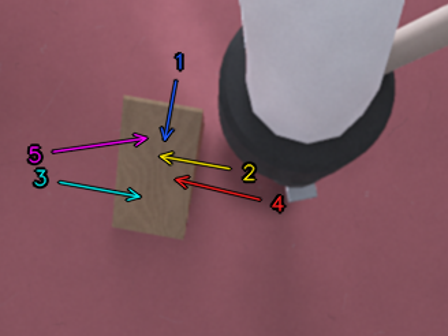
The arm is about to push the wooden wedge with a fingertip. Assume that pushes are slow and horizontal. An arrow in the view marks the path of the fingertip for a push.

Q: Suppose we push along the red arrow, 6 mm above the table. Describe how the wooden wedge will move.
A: It slides, and turns clockwise by about 5° (seen from above).
